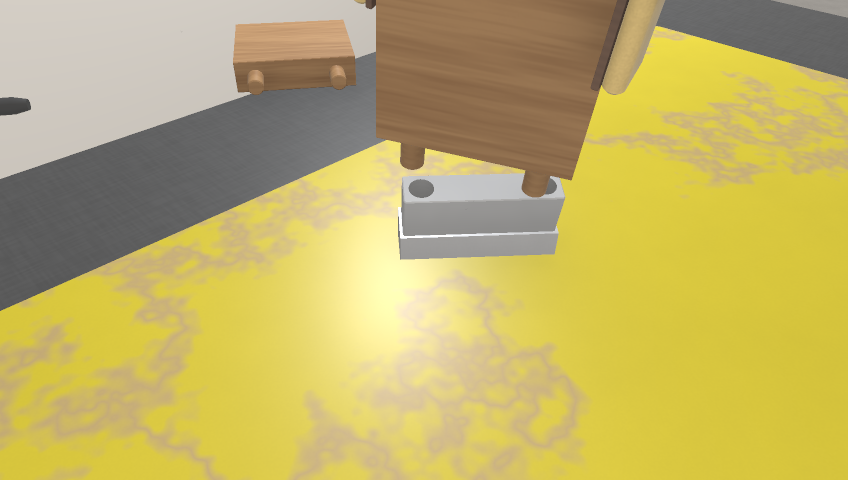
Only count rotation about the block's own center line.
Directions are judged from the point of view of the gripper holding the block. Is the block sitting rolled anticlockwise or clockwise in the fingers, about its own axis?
anticlockwise
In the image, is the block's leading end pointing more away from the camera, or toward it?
away
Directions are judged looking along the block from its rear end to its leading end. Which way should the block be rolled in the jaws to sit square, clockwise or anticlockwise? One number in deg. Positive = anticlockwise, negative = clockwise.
-14
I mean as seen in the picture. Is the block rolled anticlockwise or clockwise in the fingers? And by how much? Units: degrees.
anticlockwise, 14°
